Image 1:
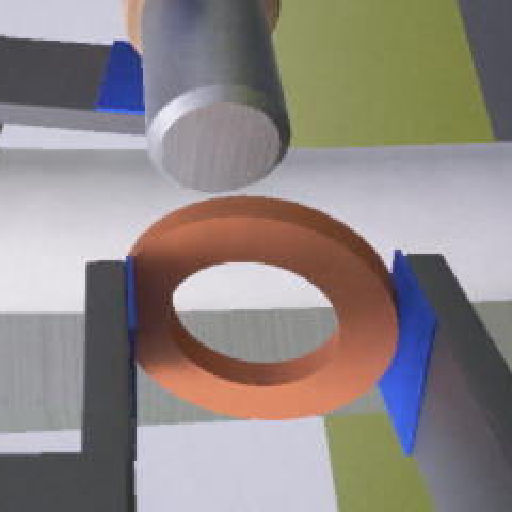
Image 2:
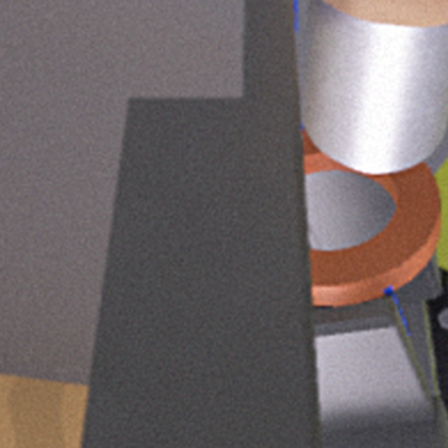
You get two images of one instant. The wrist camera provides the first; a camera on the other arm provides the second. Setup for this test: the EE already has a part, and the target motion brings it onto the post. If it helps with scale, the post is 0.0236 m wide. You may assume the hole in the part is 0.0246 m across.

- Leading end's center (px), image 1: (254,304)
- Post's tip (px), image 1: (219,149)
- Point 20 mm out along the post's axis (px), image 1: (231,239)
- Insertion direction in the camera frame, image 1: [0.00, -0.74, 0.67]
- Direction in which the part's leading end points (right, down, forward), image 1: [0.23, -0.64, 0.73]
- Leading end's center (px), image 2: (329,198)
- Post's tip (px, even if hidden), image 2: (371,117)
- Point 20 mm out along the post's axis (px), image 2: (361,186)
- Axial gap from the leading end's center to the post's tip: 29 mm
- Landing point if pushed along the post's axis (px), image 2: (340,102)
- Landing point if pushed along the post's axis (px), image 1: (235,171)
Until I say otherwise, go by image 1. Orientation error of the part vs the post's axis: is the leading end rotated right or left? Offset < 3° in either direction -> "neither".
Right
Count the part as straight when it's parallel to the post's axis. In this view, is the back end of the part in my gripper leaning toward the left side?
Yes
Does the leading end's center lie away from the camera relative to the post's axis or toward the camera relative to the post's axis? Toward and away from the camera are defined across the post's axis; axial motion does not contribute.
Away
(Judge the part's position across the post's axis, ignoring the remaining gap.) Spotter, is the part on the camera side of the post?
No
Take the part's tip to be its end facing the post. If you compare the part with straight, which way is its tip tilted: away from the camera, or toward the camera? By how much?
Away from the camera, 9 degrees
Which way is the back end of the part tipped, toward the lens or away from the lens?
Toward the lens
